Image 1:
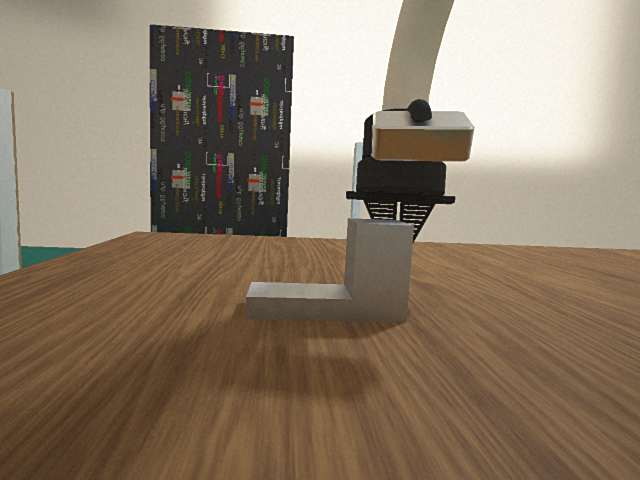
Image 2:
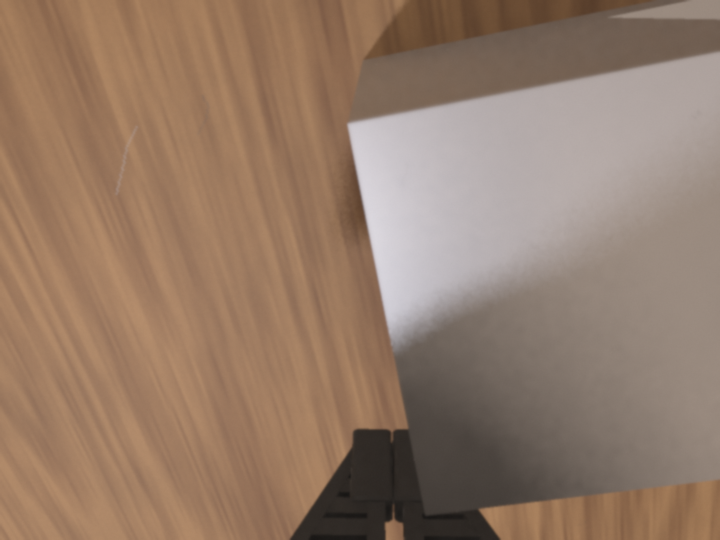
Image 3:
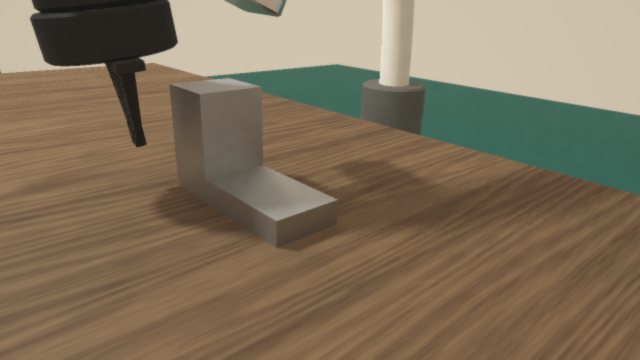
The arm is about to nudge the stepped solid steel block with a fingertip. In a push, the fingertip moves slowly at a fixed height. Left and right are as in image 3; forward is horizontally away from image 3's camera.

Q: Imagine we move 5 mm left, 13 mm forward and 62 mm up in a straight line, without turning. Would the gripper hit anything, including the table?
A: No
